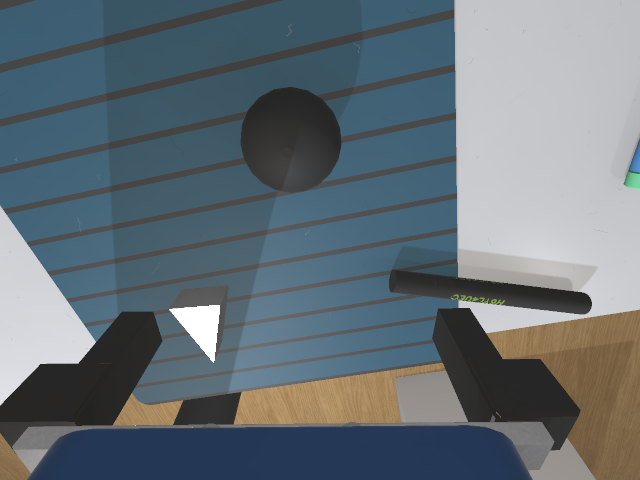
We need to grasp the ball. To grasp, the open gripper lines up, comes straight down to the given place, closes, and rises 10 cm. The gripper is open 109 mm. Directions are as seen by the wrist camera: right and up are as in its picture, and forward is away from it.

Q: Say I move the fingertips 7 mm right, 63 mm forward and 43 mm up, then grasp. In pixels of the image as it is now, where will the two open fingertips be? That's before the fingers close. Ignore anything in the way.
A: (224, 224) and (408, 222)

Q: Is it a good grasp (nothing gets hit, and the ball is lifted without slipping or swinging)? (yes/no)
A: no
